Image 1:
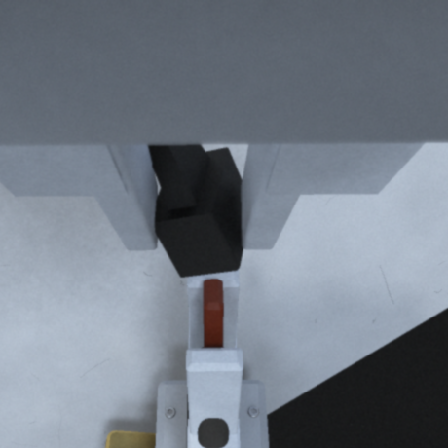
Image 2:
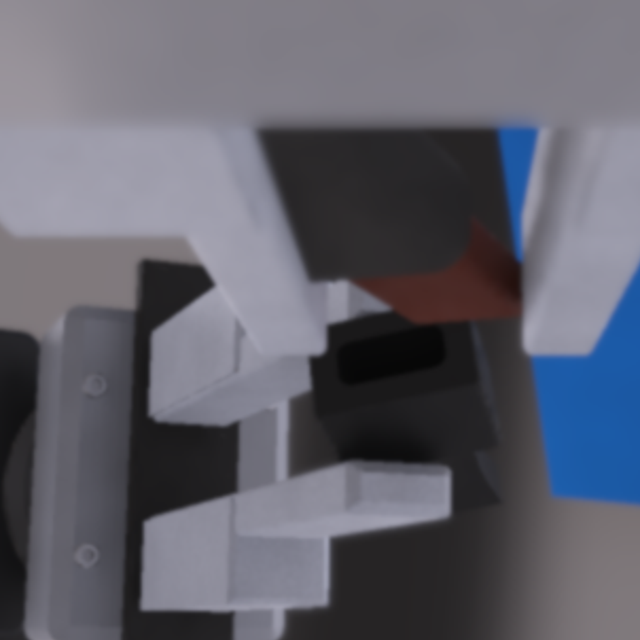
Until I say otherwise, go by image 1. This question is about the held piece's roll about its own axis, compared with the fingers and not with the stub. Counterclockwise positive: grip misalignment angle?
-12°

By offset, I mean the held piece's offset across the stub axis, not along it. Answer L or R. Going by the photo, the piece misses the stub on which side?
R

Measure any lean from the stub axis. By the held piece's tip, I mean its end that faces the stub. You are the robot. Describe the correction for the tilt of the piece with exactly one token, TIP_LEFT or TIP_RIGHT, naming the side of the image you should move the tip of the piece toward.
TIP_LEFT

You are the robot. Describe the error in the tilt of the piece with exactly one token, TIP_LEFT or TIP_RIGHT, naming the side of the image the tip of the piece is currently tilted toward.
TIP_RIGHT

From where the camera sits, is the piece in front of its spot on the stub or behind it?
in front

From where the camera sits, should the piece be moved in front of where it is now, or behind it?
behind

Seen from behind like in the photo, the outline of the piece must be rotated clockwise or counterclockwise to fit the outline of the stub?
counterclockwise

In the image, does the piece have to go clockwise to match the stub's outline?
No.

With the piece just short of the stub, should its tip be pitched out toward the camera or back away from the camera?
Out toward the camera
